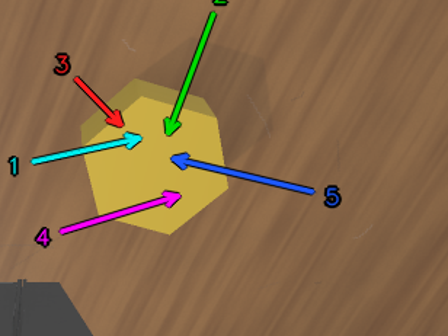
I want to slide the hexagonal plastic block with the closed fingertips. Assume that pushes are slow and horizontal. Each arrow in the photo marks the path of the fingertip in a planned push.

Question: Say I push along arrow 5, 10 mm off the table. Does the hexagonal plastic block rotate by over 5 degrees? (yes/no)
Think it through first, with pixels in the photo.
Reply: The push goes from [312, 191] to [174, 158].
In the photo, it goes mostly left.
The center of mass is at [152, 155].
The push's line passes through the center of mass.
Pushing left, through the center of mass, slides it with almost no turn.
Answer: no
